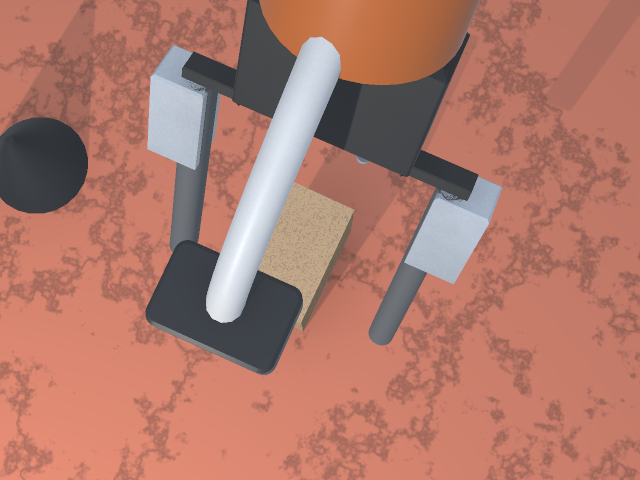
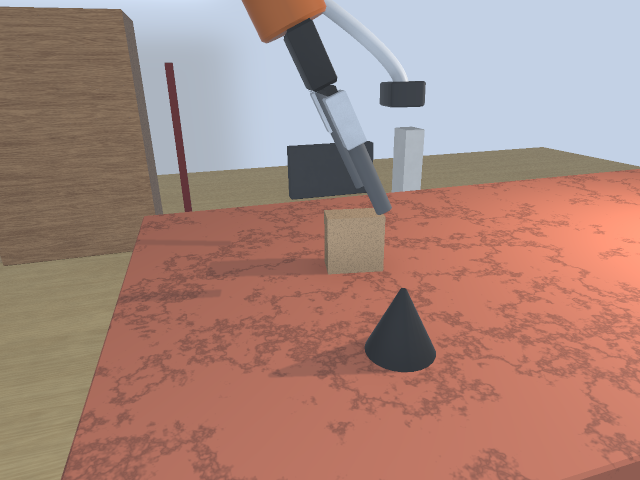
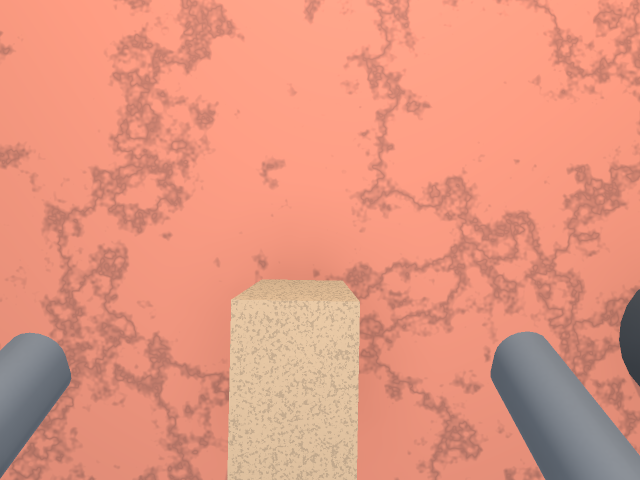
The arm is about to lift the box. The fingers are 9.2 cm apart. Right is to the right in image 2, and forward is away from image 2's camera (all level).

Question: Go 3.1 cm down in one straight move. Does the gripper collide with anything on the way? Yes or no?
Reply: No
